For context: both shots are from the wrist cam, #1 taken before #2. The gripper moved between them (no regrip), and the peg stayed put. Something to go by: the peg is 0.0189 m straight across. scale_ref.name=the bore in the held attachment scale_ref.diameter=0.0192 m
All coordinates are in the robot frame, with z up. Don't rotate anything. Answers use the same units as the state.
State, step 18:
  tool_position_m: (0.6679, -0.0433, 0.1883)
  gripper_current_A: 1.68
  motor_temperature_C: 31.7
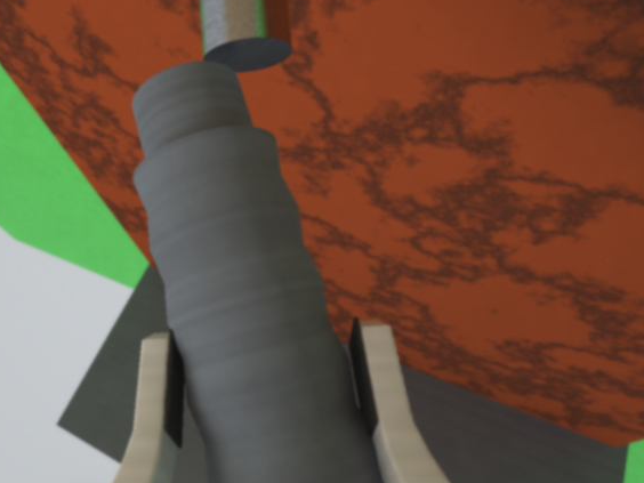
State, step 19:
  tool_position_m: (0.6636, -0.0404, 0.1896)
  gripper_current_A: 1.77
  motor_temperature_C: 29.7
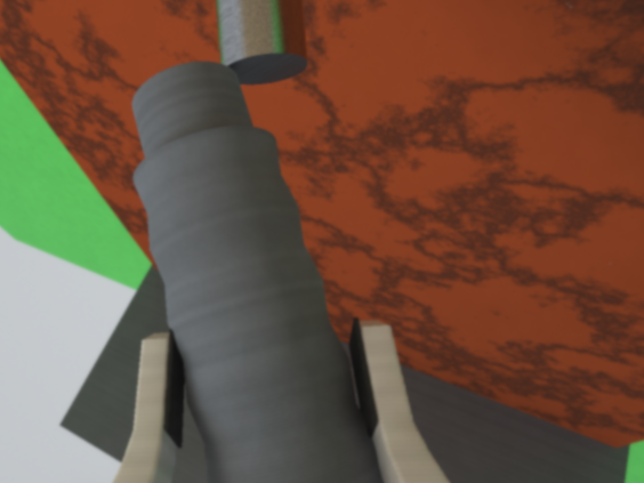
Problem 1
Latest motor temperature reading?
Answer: 29.7 C
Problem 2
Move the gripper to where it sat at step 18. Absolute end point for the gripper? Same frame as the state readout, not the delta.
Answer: (0.6679, -0.0433, 0.1883)
